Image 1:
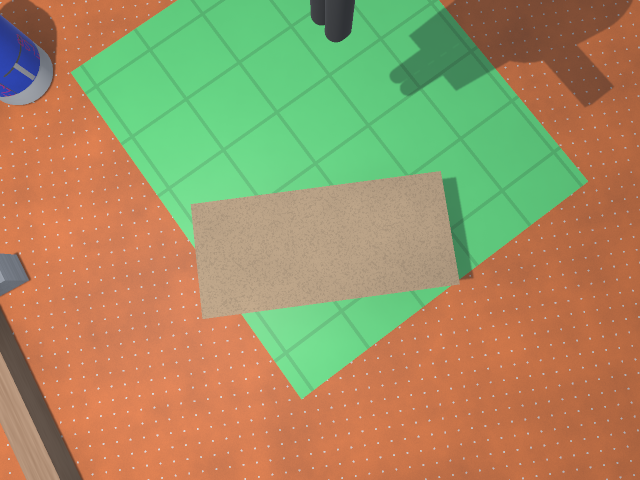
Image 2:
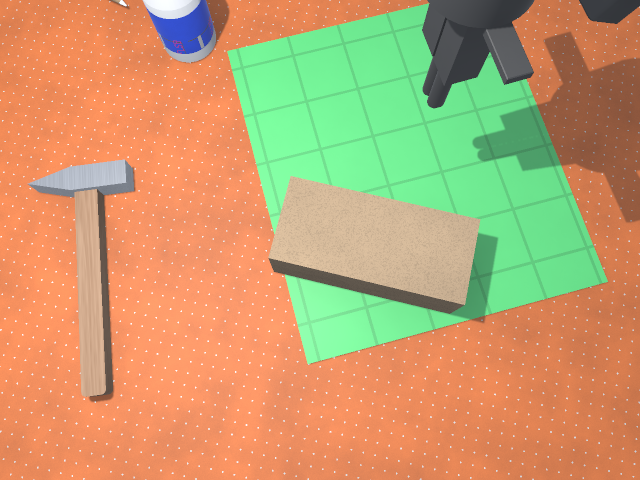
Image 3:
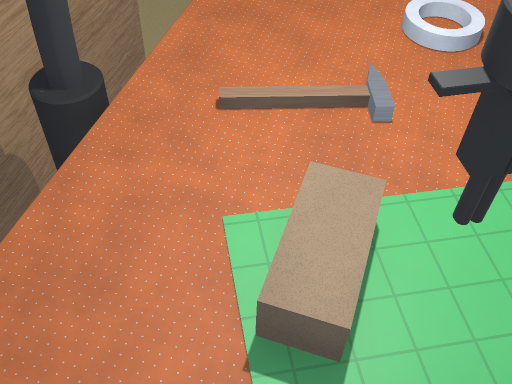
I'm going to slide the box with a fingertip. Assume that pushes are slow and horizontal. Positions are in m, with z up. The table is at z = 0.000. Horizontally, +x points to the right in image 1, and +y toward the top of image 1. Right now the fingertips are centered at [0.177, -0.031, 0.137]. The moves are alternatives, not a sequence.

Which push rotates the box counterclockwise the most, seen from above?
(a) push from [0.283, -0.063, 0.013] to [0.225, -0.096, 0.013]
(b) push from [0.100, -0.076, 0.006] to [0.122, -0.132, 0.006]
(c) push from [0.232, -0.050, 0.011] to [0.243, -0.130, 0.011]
(b)
